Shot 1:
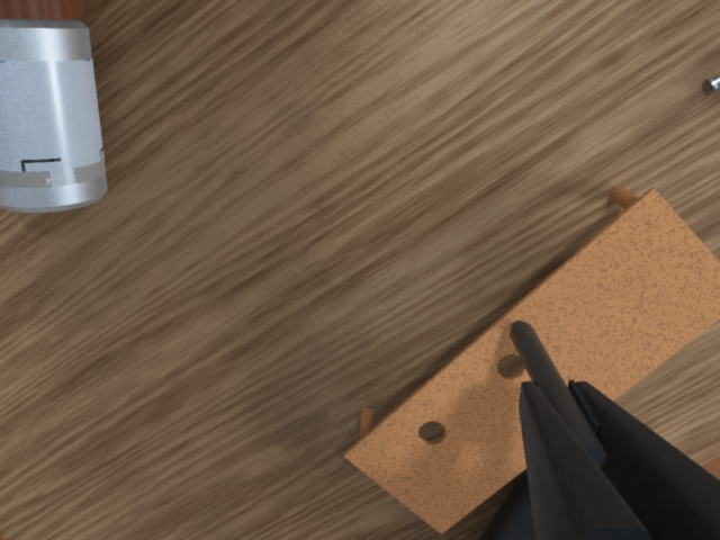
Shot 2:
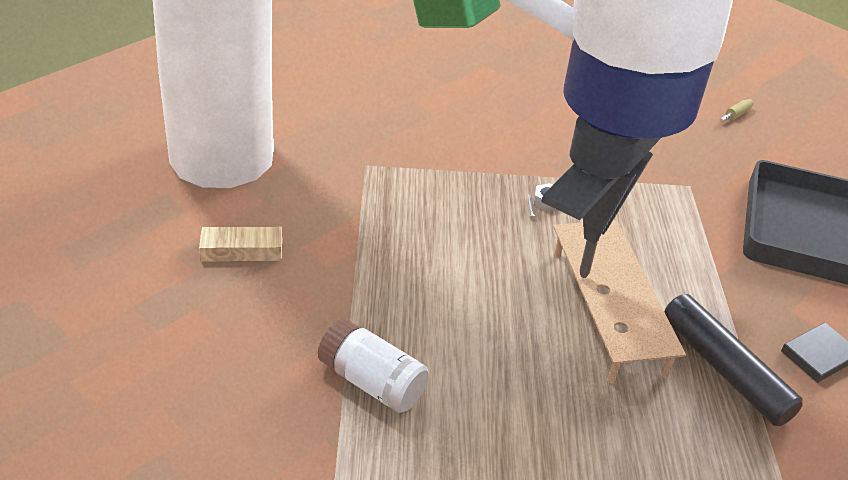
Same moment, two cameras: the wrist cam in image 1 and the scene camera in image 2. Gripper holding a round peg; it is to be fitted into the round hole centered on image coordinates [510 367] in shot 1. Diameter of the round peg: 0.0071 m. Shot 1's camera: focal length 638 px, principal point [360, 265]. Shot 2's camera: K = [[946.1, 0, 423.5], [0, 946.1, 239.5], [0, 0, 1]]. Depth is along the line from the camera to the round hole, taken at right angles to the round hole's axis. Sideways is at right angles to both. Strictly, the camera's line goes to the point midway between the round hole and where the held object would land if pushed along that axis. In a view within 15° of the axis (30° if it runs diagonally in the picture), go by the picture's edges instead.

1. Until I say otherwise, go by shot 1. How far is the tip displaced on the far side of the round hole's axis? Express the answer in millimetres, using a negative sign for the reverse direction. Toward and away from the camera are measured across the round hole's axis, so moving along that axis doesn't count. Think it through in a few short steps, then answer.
Shot 1: tip at [518, 326], round hole at [510, 367]
Shot 2: tip at [583, 275], round hole at [603, 289]
Let g be the gap along the axis, d the offset away from shot 1's camera, and s the offset to the right in shot 1
s ≈ 7.3 mm
In shot 1 it looks -10.1 mm out along the axis: 0.53 g + 0.84 d - 0.03 s = -10.1
In shot 2 it looks 5.0 mm out along the axis: 0.73 g + 0.12 d + 0.67 s = 5.0
Solving: g = 2.3 mm, d = -13.2 mm
So: -13.2
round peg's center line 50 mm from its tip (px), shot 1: [570, 424]
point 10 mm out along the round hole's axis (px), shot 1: [518, 384]
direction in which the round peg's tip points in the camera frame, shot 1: [0.00, -0.35, 0.94]
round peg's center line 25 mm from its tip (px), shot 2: [590, 247]
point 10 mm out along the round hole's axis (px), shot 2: [606, 278]
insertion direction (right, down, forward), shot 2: [-0.07, 0.74, 0.67]
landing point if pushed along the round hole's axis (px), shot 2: [582, 278]
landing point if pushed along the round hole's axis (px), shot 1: [516, 323]
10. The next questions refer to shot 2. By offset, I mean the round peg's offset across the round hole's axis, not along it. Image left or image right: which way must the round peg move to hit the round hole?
Image right
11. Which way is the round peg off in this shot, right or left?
It's off to the left.
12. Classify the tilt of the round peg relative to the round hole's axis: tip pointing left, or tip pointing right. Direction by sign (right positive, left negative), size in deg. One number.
0
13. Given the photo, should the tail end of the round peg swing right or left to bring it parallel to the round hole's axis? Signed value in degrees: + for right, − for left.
0
